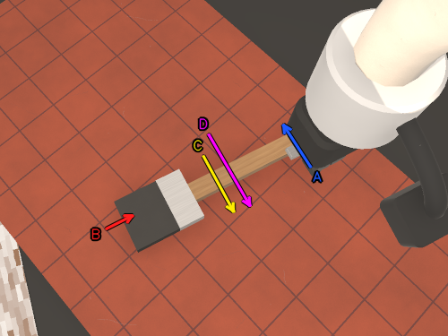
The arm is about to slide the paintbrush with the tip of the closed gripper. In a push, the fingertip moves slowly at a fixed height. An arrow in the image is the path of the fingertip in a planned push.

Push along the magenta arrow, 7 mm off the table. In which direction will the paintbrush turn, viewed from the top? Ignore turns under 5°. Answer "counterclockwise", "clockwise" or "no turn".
clockwise
